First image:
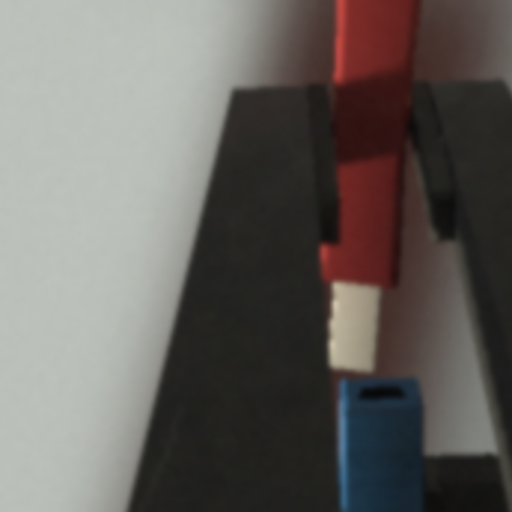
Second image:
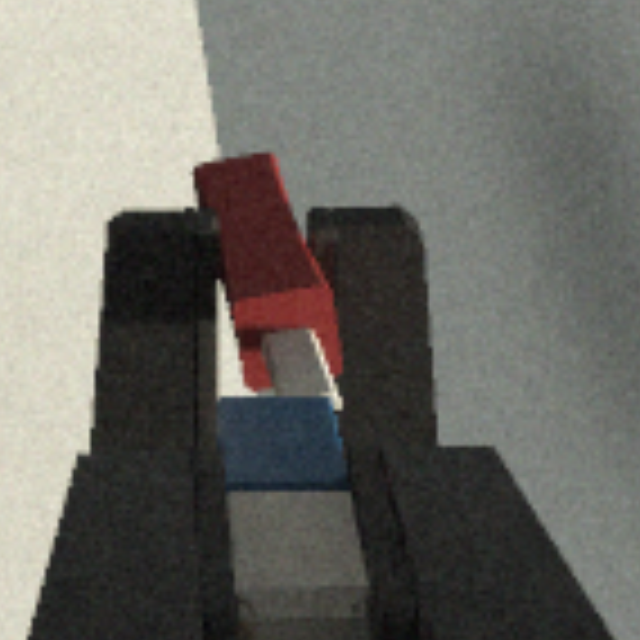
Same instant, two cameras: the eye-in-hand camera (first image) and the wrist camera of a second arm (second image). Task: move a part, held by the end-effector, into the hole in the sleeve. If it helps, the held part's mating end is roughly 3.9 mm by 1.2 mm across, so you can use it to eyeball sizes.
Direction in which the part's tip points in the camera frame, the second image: [0.10, 0.20, -0.97]
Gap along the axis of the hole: 3.1 mm
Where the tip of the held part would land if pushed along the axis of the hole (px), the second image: (315, 427)
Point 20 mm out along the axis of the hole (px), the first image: (381, 191)
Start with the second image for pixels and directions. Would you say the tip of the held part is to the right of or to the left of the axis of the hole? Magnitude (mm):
2.6 mm right
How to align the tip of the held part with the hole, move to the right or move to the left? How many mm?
2.6 mm left
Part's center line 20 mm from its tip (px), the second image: (269, 285)
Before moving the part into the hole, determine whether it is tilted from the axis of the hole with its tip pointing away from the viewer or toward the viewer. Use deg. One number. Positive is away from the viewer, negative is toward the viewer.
1
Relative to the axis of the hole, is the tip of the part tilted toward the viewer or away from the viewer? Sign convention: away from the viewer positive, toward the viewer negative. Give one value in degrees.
1
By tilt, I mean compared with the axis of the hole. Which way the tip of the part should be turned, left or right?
It should be turned to the left.
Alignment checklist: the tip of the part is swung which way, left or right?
right
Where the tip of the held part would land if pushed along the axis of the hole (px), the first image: (352, 394)
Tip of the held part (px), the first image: (352, 364)
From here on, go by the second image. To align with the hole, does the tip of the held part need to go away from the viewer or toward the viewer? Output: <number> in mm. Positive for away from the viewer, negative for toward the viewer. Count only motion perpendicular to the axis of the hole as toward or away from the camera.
-0.5
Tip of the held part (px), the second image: (311, 405)
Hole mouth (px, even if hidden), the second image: (273, 426)
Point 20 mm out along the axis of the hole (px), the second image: (255, 300)
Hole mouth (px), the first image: (381, 392)
